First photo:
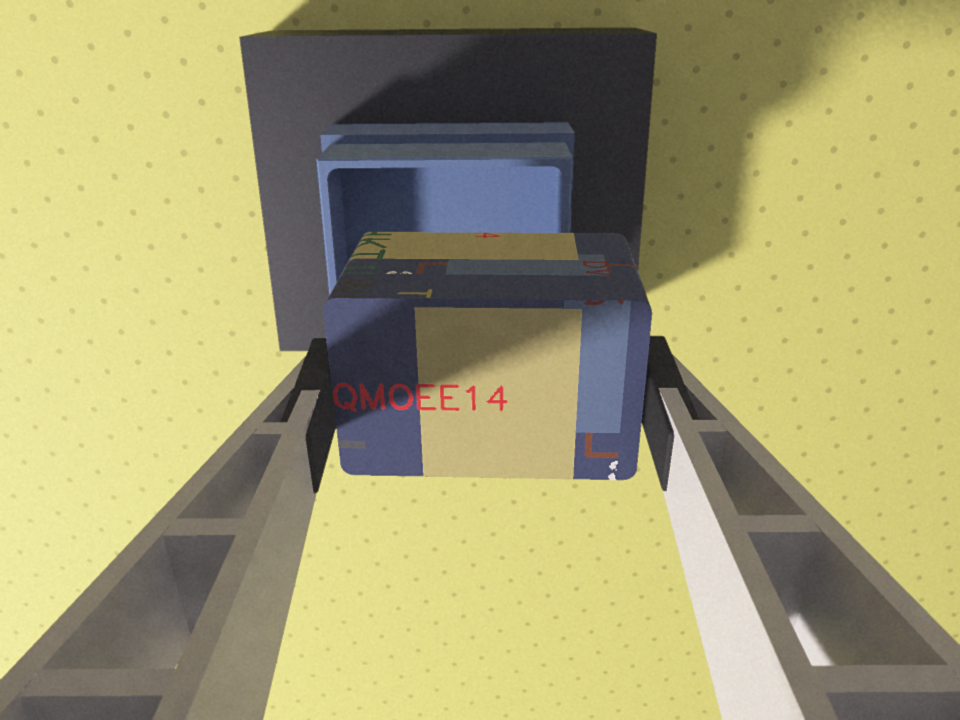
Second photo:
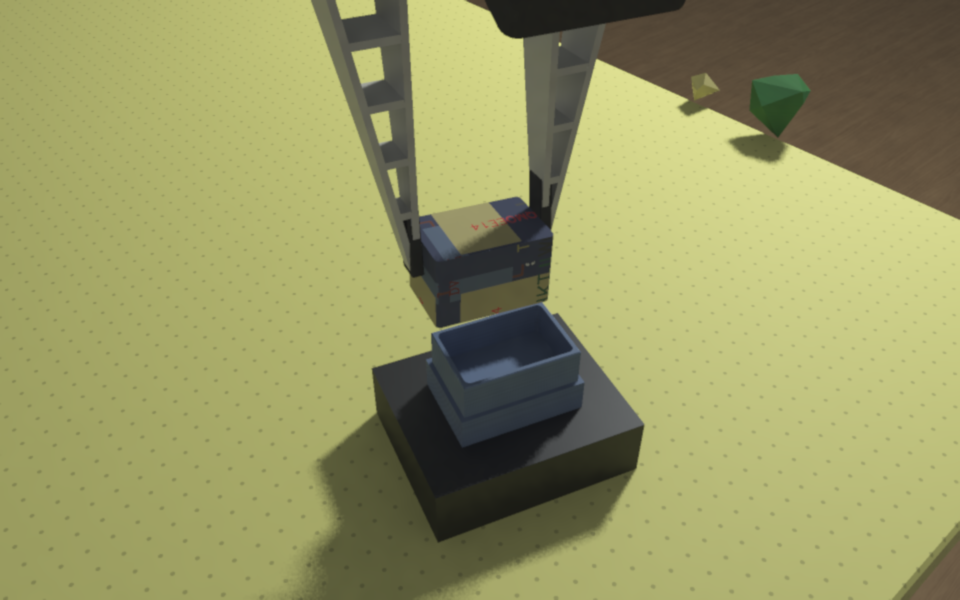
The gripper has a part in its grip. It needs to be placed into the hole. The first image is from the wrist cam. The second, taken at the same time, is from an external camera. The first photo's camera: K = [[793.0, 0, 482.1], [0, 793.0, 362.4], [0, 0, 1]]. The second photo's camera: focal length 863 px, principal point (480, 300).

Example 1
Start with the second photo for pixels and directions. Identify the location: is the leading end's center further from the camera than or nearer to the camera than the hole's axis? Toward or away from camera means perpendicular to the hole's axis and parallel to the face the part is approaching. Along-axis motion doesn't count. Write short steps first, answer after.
The second photo: leading end at (478, 292), hole at (505, 342)
The first photo: leading end at (493, 313), hole at (446, 243)
Let g be the gap along the axis, d the offset away from the second photo's camera, and s the offset to the right in the second photo
s ≈ -11.0 mm
In the second photo it looks 19.2 mm out along the axis: 0.73 g + 0.68 d + 0.01 s = 19.2
In the first photo it looks 11.3 mm out along the axis: 0.29 g + 0.92 d - 0.26 s = 11.3
Solving: g = 25.3 mm, d = 1.2 mm
Answer: further
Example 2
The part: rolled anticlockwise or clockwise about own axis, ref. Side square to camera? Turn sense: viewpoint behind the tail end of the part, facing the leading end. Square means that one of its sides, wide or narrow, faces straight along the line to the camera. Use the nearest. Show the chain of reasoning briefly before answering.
Across its leading end, its midline runs from (422, 305) to (531, 278)
Square to the camera, that would run from (418, 290) to (538, 293)
So it's rolled about 25° anticlockwise
Answer: anticlockwise
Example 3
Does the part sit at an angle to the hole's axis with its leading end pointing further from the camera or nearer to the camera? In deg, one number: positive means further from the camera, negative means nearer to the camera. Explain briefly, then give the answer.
Leading end at (478, 292)
20 mm back along its center line: (479, 249)
If it were straight, that would be at (478, 251)
The difference has a component of 1.7 px further from the camera
At about 1.6 px/mm, that's 1.7 / 1.6 = 1.1 mm
Its tail end leans asin(1.1 / 20) = 3° that way, so its leading end points nearer to the camera
Answer: -3
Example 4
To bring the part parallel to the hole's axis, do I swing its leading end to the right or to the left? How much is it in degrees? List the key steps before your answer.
Leading end at (478, 292)
20 mm back along its center line: (479, 249)
If it were straight, that would be at (478, 251)
The difference has a component of 1.2 px to the right
At about 2.66 px/mm, that's 1.2 / 2.66 = 0.5 mm
Its tail end leans asin(0.5 / 20) = 1° that way, so its leading end points to the left
Answer: right, 1 degree
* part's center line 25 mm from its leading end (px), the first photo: (488, 378)
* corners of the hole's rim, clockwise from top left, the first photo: (326, 168), (563, 166), (558, 312), (339, 314)
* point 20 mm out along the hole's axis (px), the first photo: (442, 274)
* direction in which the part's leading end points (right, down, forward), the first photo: [0.04, -0.46, 0.89]
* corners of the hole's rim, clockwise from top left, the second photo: (436, 334), (539, 303), (574, 350), (466, 384)
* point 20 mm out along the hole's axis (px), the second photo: (506, 304)
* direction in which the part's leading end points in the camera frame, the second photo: [-0.02, 0.80, 0.60]
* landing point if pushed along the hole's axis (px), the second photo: (478, 339)
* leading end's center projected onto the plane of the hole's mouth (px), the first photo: (491, 269)
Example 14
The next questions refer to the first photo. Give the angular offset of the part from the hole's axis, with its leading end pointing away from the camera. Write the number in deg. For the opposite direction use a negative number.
-2
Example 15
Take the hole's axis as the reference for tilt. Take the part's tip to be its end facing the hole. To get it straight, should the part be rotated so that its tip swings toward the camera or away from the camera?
Away from the camera
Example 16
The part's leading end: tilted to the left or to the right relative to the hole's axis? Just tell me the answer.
right
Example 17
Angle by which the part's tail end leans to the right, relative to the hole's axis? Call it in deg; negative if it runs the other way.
-2
